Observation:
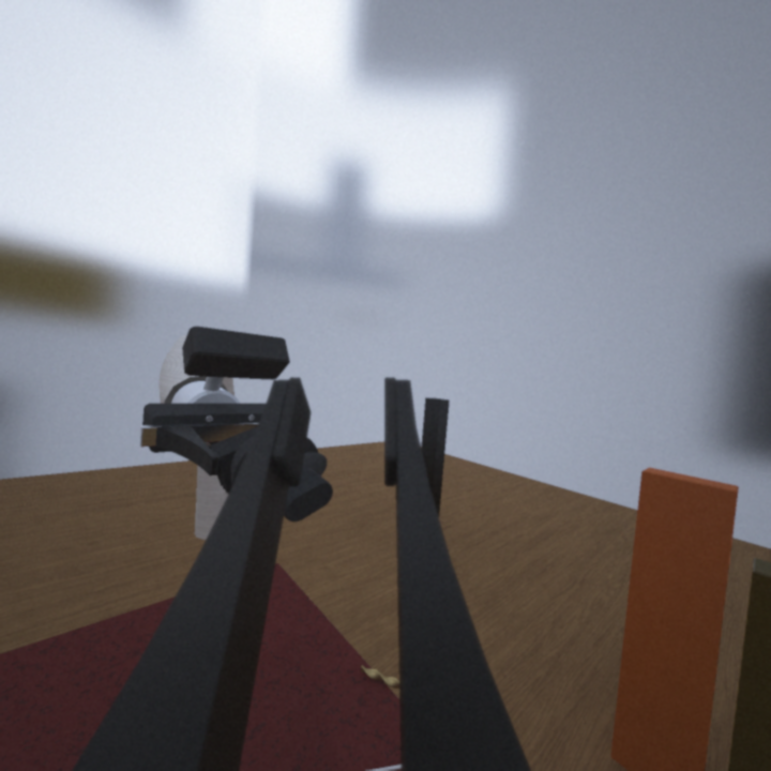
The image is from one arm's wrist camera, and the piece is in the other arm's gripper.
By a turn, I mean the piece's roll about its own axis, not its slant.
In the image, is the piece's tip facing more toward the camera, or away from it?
toward

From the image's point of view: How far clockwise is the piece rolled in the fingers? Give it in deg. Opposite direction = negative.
-21

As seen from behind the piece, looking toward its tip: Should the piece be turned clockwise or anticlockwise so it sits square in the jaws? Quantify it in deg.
21° anticlockwise

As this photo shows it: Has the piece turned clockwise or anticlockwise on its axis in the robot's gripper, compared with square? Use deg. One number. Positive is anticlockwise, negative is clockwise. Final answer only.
+21

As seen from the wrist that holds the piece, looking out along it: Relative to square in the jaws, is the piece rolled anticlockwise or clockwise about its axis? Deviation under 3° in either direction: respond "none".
clockwise
